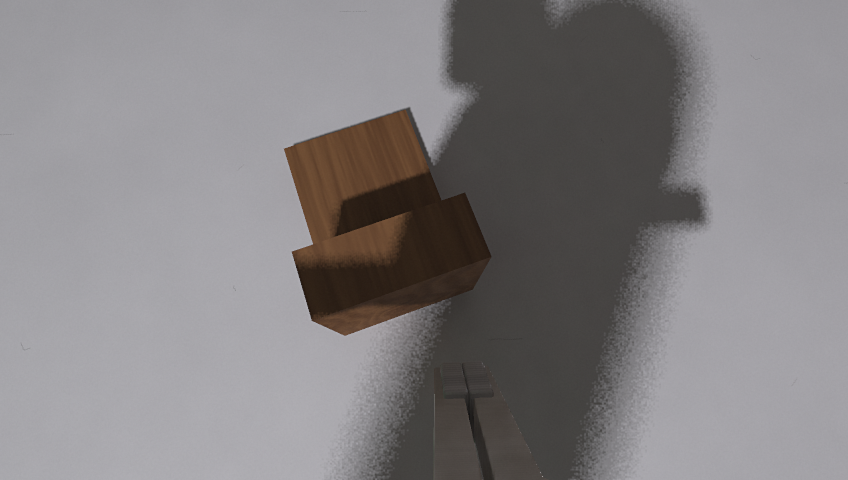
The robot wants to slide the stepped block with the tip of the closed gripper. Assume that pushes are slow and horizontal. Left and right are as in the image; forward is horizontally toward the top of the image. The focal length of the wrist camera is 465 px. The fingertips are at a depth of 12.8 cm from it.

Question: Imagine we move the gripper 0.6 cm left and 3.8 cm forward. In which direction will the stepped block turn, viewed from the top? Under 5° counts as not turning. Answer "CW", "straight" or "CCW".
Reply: CCW
